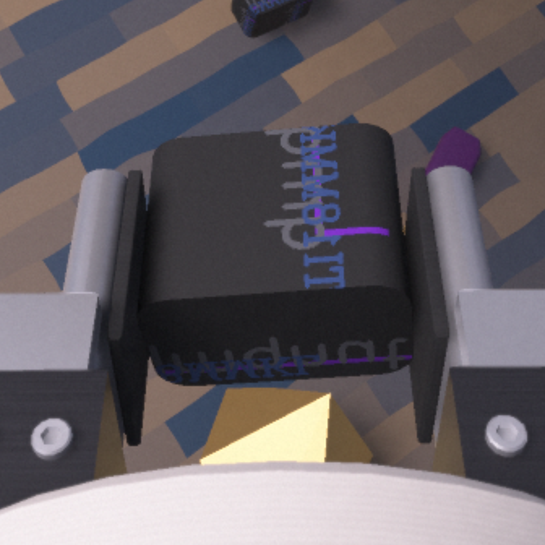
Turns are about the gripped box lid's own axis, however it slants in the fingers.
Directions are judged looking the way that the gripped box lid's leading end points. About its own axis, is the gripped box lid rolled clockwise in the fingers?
no
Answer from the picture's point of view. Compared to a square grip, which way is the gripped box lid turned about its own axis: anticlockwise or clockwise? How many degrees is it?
anticlockwise, 6°
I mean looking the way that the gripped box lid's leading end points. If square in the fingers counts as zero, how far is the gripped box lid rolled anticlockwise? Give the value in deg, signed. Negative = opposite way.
6
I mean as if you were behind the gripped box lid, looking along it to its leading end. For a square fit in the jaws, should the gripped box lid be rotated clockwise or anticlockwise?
clockwise
